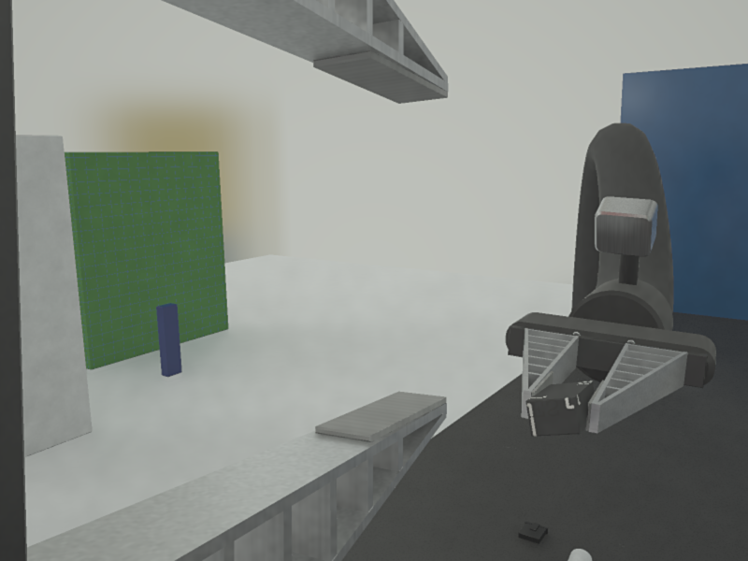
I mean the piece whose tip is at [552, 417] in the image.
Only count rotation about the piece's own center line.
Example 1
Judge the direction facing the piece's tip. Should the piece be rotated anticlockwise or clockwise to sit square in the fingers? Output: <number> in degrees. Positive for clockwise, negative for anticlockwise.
16
